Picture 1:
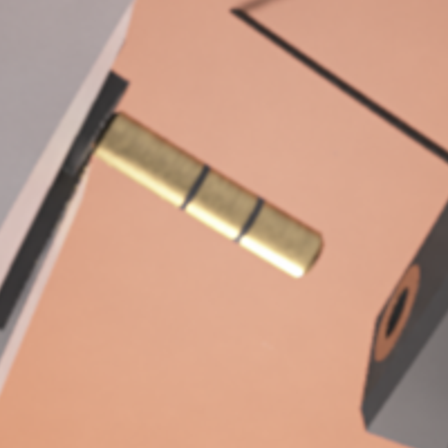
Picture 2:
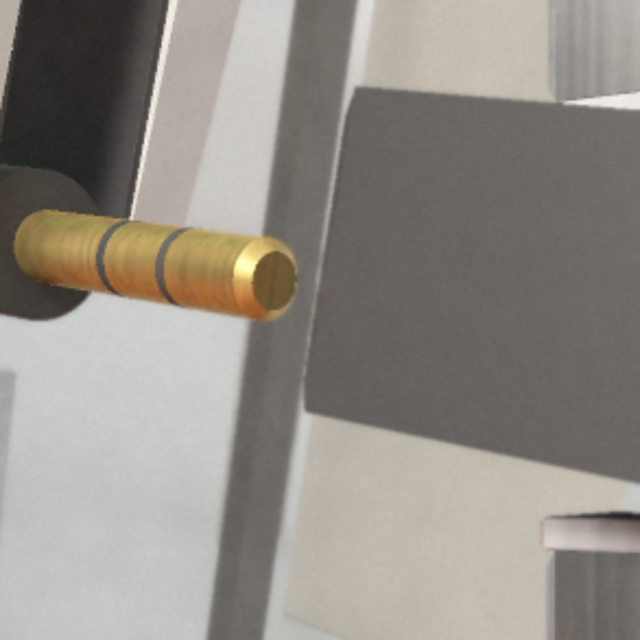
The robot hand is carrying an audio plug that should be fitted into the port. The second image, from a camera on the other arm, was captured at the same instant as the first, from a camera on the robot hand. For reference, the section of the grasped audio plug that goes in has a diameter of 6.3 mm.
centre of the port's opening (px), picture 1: [396, 313]
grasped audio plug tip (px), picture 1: [314, 258]
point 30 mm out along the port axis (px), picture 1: [170, 217]
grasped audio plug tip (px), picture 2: [274, 281]
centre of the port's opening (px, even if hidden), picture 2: [396, 279]
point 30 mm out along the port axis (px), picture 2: [82, 230]
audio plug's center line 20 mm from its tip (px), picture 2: [111, 256]
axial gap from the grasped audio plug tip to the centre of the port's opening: 12.0 mm
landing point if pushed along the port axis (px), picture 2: [408, 303]
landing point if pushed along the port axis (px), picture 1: [404, 295]
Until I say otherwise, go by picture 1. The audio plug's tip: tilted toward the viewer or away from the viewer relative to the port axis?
away
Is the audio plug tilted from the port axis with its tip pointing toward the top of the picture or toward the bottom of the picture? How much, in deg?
down, 7°
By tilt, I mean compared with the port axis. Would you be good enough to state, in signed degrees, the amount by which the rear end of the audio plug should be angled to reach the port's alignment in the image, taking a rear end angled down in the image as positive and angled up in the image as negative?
+7°
